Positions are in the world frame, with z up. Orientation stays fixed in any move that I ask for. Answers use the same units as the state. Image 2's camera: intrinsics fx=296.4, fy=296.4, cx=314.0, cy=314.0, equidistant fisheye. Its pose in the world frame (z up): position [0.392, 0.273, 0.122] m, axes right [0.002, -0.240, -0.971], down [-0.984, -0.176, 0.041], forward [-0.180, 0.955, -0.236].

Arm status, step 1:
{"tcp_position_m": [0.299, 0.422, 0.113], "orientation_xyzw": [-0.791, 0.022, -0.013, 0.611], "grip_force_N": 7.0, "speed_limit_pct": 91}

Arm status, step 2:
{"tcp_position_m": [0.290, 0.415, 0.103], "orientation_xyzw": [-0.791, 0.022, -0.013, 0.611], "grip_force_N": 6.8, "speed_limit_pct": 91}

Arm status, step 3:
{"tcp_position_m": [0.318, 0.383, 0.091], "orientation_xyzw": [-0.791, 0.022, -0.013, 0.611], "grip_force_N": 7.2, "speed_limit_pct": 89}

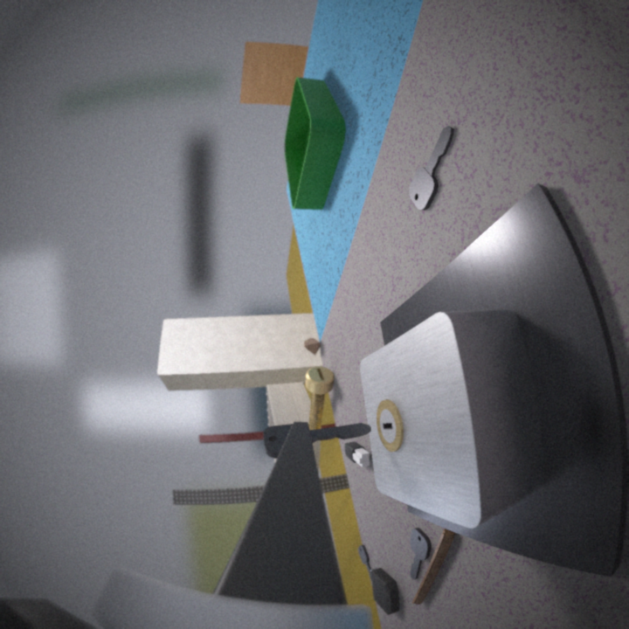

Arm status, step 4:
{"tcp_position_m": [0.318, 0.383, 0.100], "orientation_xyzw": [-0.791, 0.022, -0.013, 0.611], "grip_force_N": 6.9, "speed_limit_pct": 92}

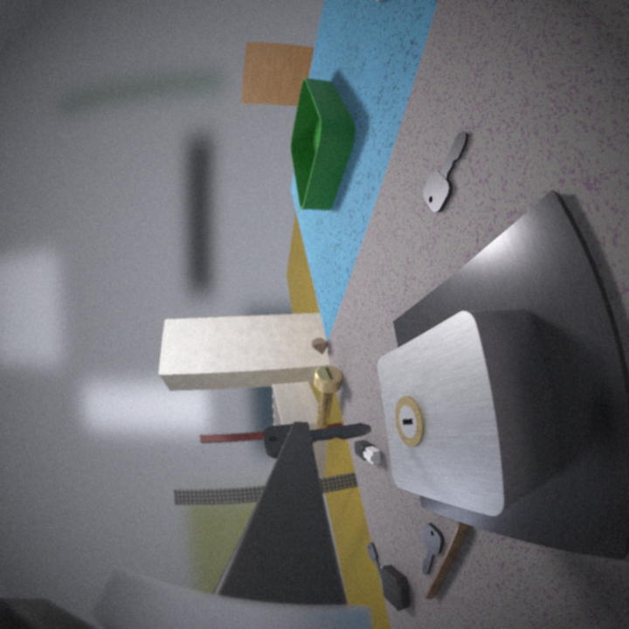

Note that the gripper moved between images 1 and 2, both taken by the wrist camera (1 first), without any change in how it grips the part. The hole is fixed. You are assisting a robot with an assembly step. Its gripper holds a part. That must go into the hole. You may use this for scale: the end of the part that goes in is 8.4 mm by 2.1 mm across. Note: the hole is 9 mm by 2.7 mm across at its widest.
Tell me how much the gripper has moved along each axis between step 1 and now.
[0.019, -0.039, -0.013]
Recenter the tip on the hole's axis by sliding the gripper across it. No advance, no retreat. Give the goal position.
[0.326, 0.371, 0.100]
